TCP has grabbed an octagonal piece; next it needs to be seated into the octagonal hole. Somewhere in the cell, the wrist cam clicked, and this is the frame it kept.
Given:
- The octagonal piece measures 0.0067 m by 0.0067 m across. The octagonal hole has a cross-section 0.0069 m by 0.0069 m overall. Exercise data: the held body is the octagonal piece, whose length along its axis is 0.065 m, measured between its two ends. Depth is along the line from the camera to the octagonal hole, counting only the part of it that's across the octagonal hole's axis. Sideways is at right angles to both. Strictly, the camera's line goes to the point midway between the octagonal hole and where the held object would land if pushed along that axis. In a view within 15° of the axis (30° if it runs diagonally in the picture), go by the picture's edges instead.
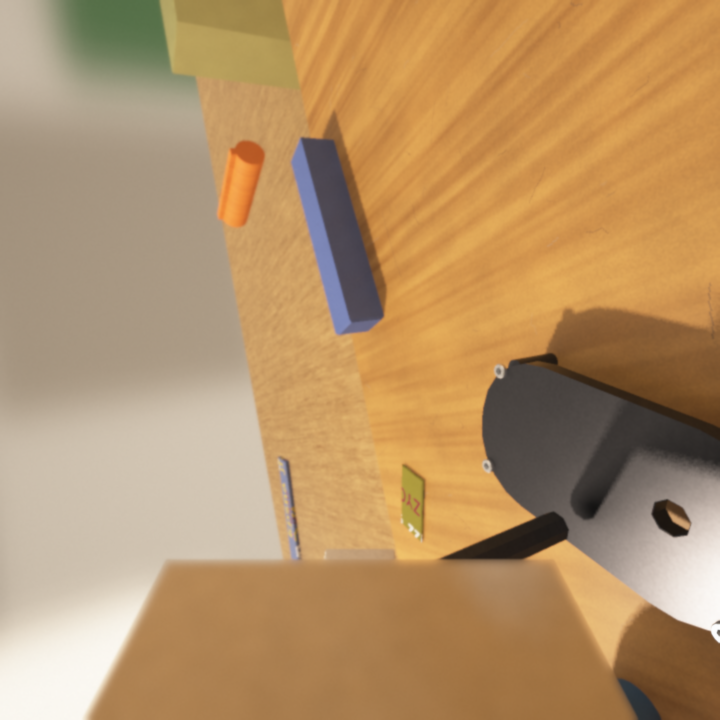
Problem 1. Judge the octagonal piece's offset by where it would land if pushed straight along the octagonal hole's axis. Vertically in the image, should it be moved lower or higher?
Lower
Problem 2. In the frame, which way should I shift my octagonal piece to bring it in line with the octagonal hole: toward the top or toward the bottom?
bottom
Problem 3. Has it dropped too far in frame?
No
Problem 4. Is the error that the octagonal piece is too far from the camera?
Yes
